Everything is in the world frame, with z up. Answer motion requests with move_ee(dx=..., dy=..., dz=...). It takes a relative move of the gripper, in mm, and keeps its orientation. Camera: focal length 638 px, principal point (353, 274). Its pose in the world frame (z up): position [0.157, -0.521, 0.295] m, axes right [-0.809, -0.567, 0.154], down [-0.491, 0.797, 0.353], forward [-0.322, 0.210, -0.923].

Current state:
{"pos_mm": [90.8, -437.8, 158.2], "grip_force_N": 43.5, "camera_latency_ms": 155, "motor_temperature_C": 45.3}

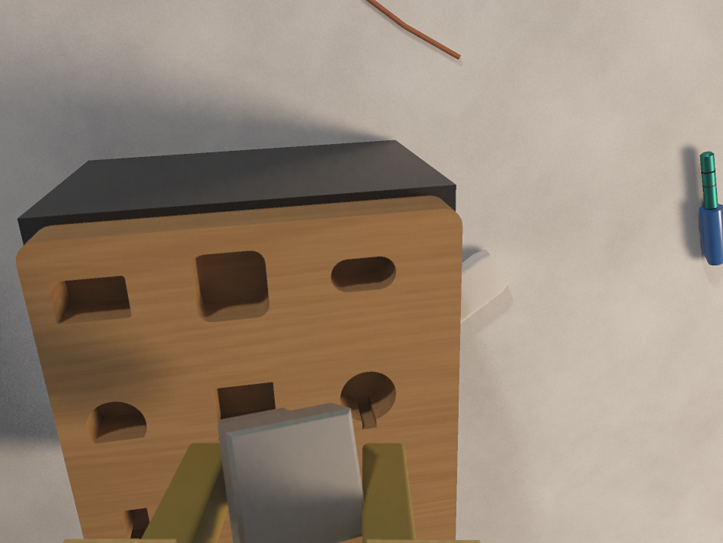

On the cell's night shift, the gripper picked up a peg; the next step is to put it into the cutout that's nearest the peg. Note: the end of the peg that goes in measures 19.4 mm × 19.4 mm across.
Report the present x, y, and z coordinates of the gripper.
[90.8, -437.8, 158.2]
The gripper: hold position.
move_ee(dx=0.0, dy=0.0, dz=0.0)
